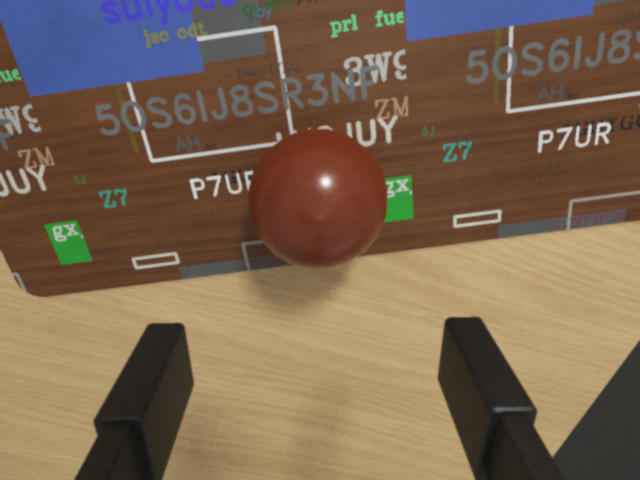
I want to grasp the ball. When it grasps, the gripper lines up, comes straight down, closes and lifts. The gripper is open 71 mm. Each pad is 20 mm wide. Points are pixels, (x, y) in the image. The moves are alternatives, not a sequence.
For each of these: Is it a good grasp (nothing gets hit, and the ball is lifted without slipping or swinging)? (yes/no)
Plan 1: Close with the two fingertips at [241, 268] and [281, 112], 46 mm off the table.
no
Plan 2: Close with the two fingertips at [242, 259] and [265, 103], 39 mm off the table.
no
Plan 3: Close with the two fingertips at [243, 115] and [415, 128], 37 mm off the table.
no
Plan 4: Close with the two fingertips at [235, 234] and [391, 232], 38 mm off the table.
yes
